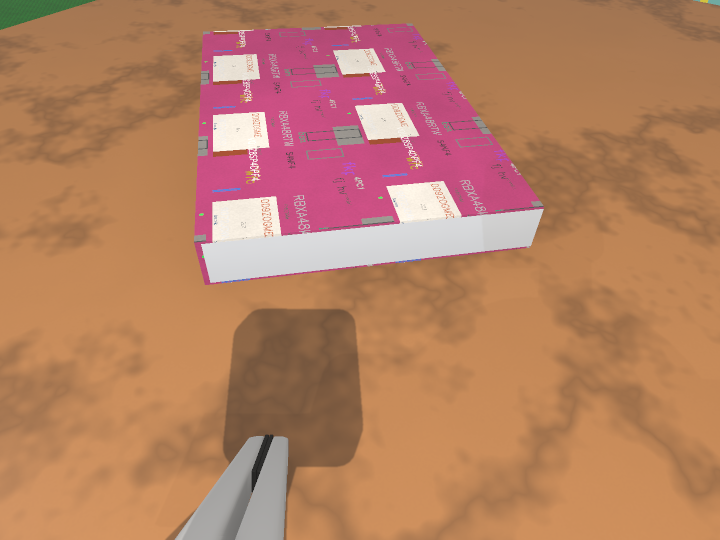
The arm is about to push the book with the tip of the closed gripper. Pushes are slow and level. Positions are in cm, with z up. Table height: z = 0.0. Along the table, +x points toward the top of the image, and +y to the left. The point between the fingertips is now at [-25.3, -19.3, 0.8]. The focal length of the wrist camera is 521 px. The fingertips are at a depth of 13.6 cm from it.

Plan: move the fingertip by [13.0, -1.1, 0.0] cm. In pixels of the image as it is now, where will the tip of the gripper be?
[331, 165]

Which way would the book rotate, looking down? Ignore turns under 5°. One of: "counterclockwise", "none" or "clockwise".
none

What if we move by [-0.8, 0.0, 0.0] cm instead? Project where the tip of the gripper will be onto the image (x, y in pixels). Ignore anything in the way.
[265, 475]
